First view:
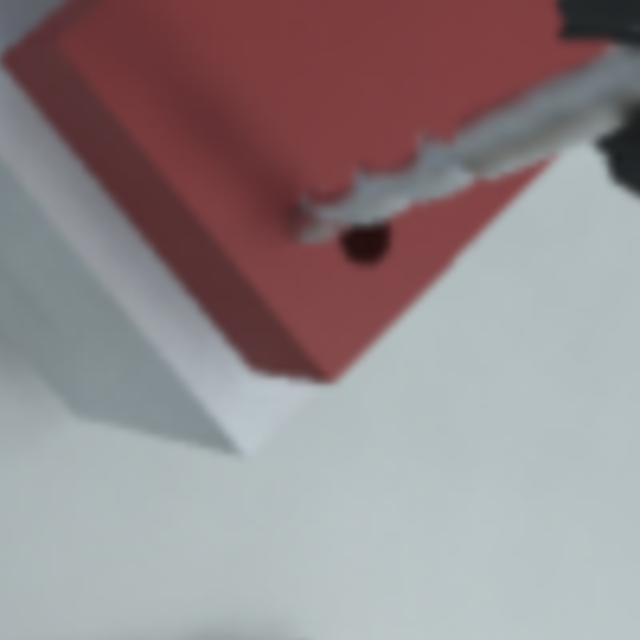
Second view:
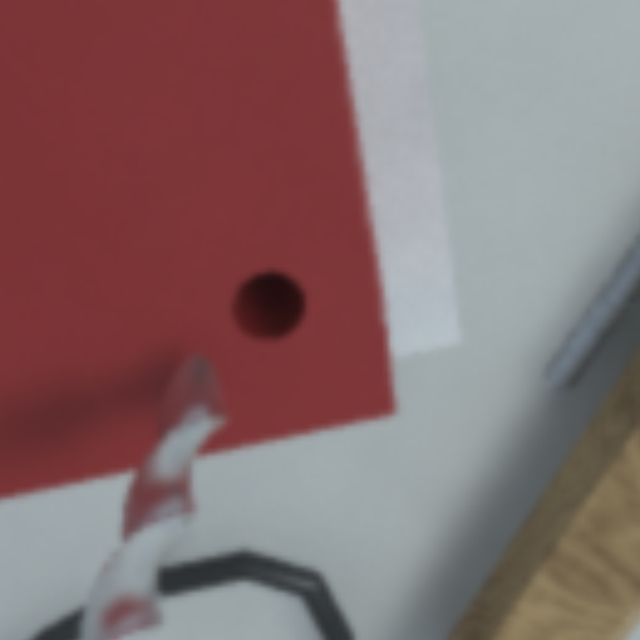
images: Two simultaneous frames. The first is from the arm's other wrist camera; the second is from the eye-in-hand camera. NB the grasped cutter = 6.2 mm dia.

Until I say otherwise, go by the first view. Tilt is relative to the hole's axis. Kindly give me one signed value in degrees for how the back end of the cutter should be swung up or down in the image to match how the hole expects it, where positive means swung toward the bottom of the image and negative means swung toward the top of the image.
+7°
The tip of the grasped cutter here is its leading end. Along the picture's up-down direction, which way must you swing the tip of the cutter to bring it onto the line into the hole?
Upward
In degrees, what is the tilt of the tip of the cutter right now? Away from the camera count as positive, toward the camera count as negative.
+3°
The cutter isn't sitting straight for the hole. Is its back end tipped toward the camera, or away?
Toward
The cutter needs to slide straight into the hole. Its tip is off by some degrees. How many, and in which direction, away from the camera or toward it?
3 degrees, away from the camera.
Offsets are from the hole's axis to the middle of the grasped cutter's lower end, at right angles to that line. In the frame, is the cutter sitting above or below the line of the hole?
Above
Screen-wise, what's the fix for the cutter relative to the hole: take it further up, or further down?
Take it further down on the screen.
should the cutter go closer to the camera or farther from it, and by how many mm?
farther from the camera, 8 mm
